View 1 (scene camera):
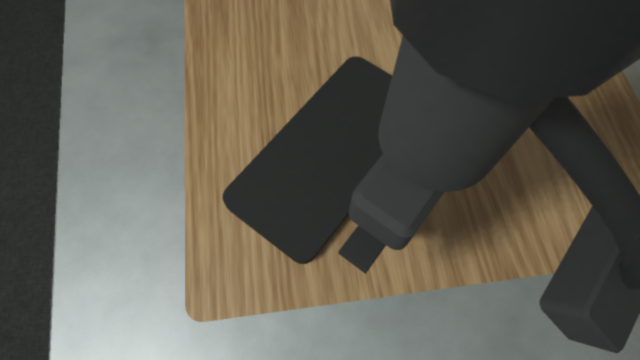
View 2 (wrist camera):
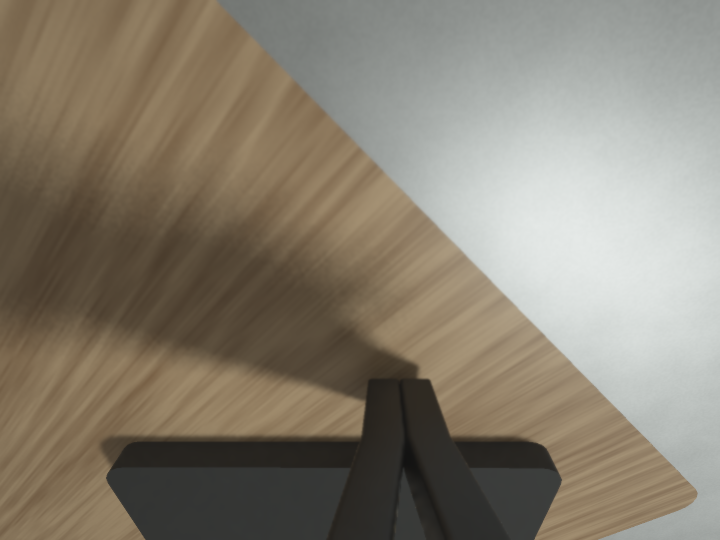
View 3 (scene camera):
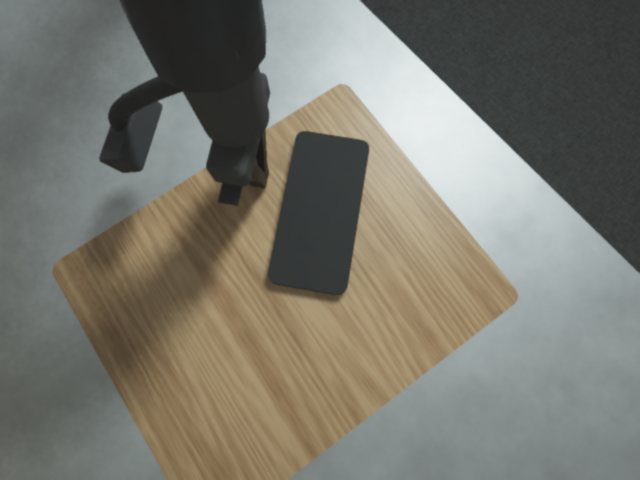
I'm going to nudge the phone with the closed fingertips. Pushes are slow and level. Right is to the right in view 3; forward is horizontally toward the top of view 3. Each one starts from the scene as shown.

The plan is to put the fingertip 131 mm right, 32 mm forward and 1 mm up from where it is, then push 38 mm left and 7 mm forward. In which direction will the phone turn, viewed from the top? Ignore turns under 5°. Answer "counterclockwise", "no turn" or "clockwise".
counterclockwise

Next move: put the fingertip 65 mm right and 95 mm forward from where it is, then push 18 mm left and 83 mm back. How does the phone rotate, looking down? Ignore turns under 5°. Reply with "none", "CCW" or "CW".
CCW

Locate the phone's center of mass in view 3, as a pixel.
[320, 209]

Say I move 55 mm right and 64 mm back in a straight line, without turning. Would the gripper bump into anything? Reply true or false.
true

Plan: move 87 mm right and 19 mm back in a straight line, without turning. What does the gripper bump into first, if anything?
The phone

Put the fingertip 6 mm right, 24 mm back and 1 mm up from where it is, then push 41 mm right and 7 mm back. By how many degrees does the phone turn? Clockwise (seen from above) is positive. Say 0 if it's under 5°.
0

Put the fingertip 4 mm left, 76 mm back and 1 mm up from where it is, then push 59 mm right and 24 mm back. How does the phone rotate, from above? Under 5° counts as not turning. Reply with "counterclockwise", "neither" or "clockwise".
counterclockwise

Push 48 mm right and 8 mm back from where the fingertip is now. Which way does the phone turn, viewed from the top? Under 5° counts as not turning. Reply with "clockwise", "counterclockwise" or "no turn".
clockwise

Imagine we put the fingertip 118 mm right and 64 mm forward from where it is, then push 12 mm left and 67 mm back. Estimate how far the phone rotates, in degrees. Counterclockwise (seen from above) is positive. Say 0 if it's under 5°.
-12

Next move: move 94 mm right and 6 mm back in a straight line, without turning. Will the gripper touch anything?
Yes

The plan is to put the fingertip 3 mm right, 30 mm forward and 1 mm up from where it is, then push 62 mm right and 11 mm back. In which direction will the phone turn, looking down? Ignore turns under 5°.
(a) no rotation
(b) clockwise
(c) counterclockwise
b

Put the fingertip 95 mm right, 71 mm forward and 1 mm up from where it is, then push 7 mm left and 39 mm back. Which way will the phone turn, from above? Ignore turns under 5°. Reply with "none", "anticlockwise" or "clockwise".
none

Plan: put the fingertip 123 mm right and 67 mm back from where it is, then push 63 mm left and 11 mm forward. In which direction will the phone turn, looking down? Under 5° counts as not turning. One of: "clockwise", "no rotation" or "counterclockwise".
clockwise

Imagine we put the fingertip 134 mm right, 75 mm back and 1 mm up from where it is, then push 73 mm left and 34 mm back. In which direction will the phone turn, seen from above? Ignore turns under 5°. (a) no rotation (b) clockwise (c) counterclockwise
b
